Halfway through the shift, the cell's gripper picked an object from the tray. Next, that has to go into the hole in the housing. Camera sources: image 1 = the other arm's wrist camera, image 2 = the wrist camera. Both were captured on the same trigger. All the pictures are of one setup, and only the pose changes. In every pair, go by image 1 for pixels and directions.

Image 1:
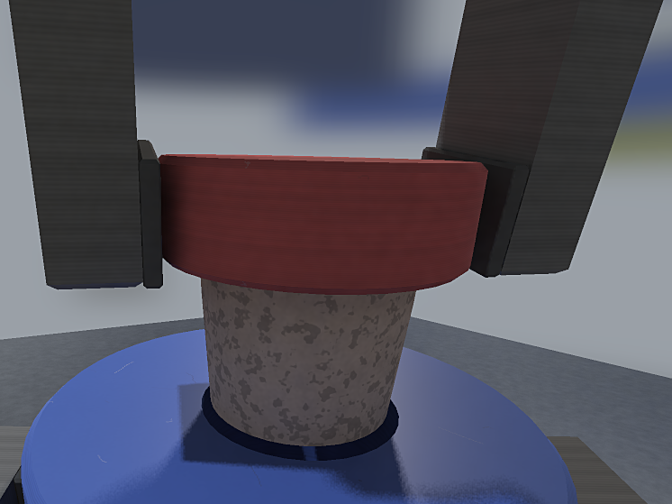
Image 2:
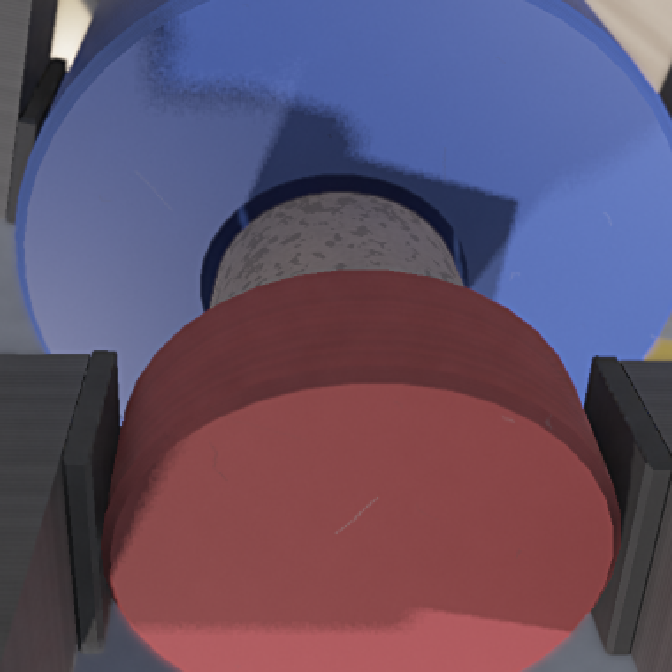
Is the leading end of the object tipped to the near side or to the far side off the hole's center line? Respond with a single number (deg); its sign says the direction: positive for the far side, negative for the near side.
0

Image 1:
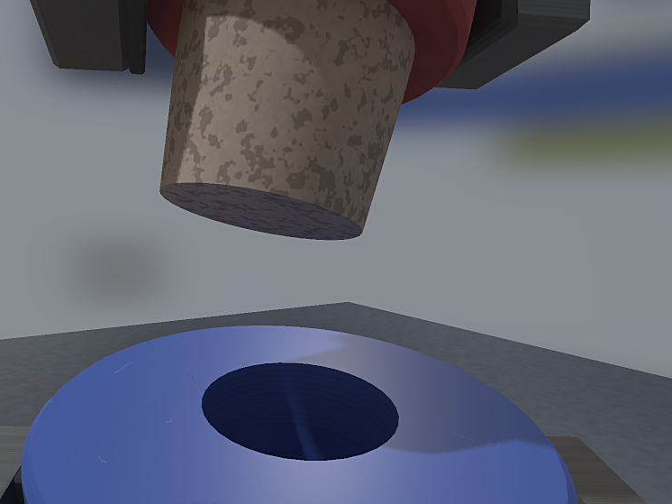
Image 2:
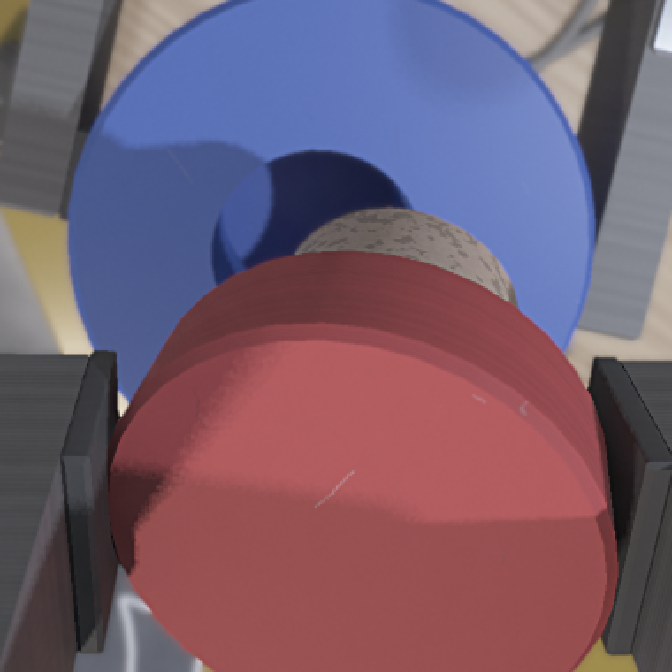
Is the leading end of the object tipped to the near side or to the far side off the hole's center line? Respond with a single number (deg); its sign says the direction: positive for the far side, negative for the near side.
-19
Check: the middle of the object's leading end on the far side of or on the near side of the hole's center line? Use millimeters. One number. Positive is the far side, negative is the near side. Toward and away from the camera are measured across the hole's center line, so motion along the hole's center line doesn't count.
-2.9
